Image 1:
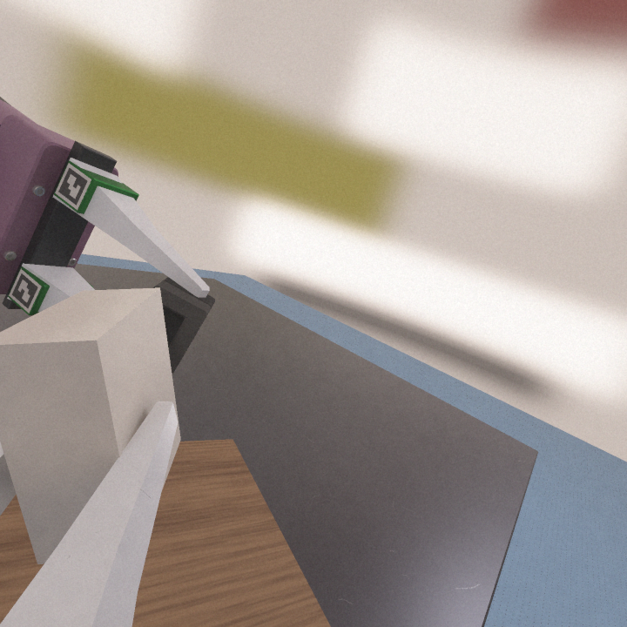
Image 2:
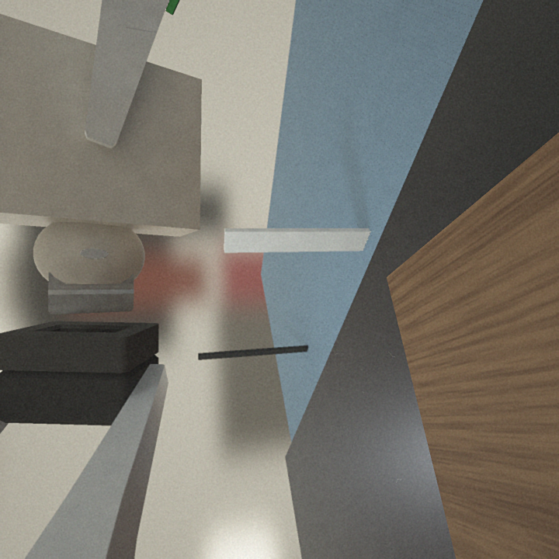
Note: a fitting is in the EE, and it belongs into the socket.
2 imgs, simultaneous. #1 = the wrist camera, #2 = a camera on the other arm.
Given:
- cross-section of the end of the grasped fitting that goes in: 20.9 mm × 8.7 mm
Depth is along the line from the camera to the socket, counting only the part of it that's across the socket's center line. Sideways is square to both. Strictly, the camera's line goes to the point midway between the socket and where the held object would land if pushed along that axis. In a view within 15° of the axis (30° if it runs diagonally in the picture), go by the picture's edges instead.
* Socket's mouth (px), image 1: (162, 334)
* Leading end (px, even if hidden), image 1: (156, 343)
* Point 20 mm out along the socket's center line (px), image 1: (145, 353)
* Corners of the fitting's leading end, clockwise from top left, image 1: (142, 319), (164, 318), (170, 365), (149, 366)
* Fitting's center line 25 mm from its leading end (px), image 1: (135, 370)
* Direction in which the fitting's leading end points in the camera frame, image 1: [-0.11, -0.29, 0.95]
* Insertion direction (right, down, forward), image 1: [-0.09, -0.28, 0.95]
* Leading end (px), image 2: (92, 311)
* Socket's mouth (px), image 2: (85, 328)
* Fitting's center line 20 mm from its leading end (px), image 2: (93, 242)
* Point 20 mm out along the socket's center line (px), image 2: (85, 259)
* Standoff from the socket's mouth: 4.9 mm
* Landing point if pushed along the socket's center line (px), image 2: (92, 328)
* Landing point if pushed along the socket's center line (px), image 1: (160, 338)
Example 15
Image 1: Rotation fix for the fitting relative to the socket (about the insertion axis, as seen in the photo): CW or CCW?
CW
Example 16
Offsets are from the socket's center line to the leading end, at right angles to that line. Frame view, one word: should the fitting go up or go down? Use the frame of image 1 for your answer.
up
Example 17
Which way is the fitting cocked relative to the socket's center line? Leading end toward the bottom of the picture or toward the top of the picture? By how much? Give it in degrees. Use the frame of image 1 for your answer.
1° up
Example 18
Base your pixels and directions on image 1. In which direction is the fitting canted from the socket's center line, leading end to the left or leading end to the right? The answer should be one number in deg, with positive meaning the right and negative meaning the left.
-1
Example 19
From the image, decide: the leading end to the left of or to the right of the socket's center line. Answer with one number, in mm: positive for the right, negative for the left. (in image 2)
1.8
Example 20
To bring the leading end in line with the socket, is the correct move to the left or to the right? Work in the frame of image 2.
Left
